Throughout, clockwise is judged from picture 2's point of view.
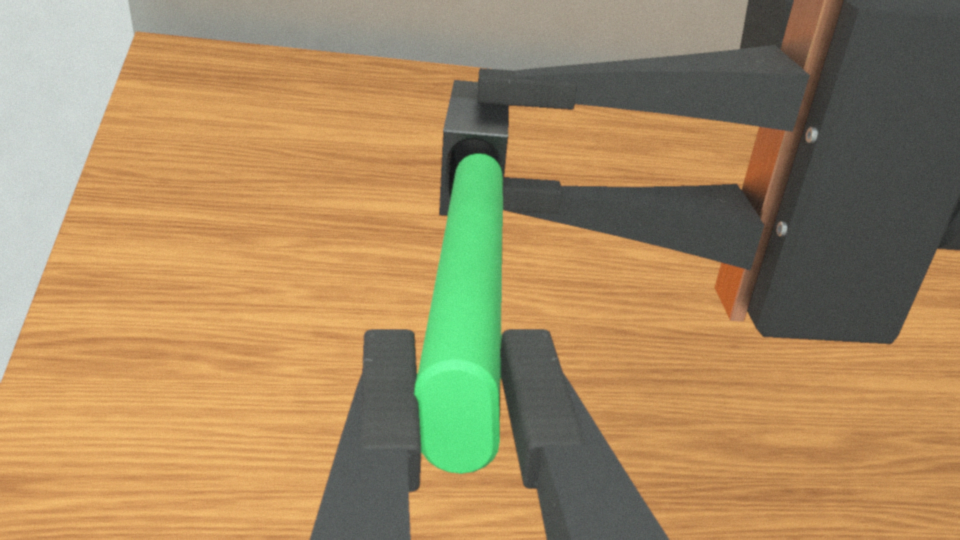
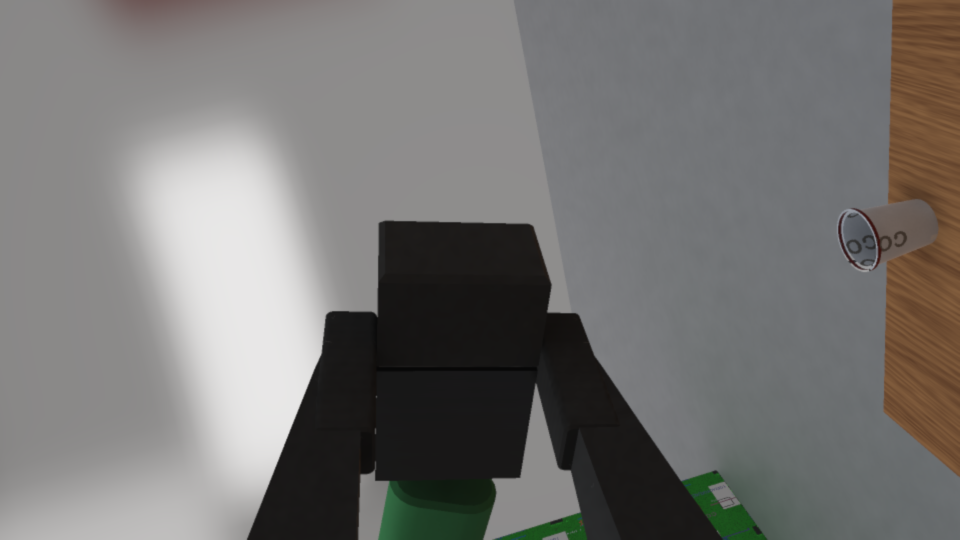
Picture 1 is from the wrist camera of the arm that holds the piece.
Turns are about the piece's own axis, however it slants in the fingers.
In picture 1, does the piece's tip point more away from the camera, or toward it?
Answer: away
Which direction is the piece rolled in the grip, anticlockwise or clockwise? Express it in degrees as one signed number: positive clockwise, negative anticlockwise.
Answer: 6
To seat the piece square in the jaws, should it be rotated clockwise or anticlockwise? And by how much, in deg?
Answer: 6 degrees anticlockwise
